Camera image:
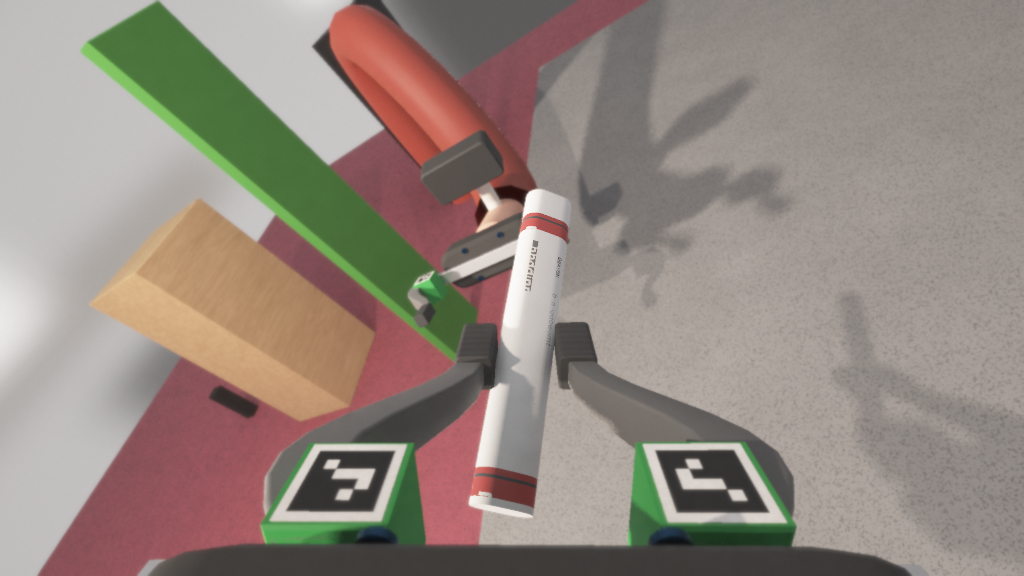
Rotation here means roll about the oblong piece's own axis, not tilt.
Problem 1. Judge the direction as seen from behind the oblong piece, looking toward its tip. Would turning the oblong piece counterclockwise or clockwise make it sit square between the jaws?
counterclockwise
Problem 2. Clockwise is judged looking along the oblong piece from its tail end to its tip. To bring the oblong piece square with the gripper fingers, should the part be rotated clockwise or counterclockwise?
counterclockwise
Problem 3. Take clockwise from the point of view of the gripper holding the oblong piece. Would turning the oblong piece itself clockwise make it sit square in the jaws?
no
